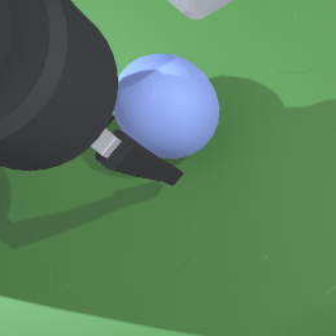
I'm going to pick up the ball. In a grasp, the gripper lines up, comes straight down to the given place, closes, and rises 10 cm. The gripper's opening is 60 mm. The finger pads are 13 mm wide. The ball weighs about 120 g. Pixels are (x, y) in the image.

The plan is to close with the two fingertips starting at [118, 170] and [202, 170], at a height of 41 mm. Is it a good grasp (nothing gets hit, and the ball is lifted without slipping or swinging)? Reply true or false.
false
